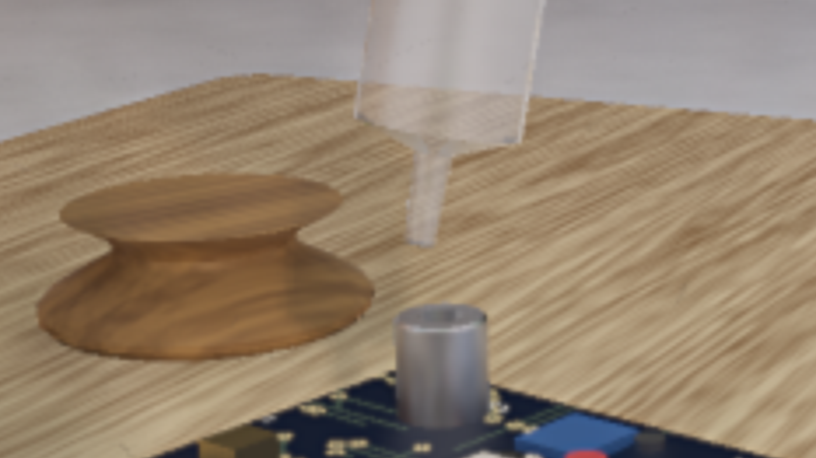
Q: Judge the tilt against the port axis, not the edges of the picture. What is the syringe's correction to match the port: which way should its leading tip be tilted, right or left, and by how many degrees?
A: Right, 10.6 degrees

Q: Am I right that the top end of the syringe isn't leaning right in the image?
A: No

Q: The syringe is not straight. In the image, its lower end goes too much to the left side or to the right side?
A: left

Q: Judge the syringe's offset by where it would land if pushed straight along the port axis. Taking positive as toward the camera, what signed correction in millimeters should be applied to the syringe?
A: +4.9 mm

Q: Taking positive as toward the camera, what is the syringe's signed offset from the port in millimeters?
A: -4.9 mm

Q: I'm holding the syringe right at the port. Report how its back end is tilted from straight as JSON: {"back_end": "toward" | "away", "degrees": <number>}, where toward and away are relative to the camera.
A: {"back_end": "away", "degrees": 6.1}

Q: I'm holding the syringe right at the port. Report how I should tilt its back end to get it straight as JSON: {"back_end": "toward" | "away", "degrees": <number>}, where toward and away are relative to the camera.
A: {"back_end": "toward", "degrees": 6.1}

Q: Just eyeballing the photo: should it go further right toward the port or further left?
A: It should go further right.

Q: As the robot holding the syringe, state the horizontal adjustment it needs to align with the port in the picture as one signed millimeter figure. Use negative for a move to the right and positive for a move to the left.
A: -2.3 mm
